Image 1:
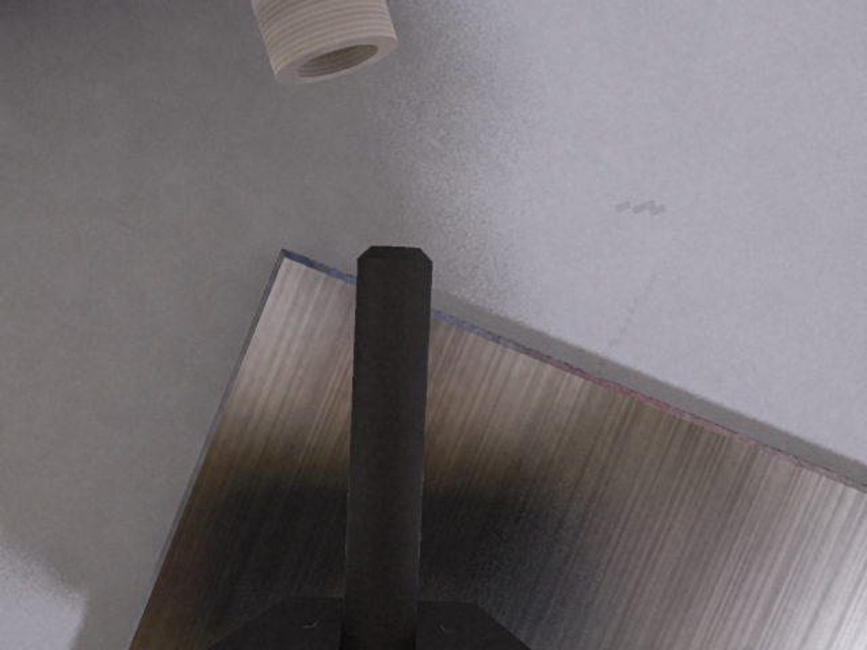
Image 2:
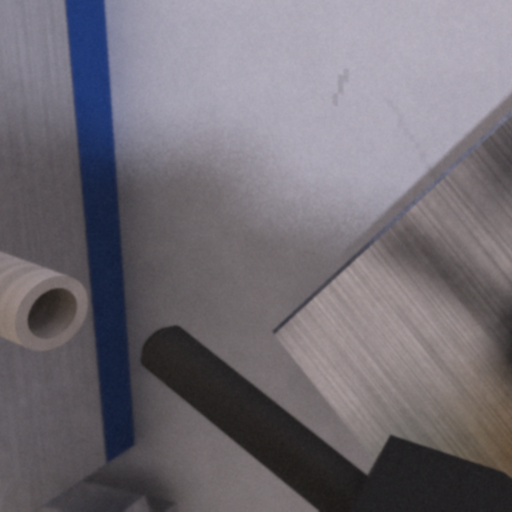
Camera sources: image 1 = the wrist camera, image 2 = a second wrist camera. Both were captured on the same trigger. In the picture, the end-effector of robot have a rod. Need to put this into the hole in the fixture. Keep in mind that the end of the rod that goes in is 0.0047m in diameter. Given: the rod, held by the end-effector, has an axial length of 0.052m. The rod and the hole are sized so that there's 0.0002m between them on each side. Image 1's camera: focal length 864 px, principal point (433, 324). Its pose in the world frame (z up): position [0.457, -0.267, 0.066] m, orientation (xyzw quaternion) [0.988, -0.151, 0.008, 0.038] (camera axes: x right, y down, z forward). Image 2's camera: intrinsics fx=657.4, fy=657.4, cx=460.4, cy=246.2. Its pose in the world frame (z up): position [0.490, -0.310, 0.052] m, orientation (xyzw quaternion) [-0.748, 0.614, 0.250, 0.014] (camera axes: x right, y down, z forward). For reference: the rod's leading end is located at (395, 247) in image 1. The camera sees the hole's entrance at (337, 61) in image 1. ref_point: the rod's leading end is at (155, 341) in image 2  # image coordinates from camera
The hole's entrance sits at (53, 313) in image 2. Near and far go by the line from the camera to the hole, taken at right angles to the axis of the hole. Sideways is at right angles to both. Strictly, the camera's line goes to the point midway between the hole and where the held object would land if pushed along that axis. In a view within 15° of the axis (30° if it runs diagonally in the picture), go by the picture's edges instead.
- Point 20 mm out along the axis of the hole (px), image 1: (437, 380)
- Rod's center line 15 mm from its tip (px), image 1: (385, 485)
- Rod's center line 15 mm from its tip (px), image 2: (276, 438)
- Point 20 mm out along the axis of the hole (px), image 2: (215, 376)
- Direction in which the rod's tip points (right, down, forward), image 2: [-0.81, -0.55, 0.20]
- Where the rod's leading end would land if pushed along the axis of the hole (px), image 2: (68, 307)
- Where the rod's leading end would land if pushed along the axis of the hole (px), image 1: (339, 67)
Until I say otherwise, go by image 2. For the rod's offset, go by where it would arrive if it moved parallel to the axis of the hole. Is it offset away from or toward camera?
Away
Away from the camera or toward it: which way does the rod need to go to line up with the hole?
toward
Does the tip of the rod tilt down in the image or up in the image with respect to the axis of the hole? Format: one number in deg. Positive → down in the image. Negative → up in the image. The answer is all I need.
-16
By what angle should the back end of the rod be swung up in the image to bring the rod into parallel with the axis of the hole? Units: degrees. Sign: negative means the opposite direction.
+16
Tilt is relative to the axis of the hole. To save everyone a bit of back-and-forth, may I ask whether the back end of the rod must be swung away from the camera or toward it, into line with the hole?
Toward
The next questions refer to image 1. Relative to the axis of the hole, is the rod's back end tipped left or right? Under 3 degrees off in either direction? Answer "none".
Left
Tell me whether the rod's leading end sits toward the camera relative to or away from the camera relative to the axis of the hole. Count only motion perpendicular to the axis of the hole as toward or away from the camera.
Away
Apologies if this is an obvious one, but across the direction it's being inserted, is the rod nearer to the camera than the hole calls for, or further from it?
further
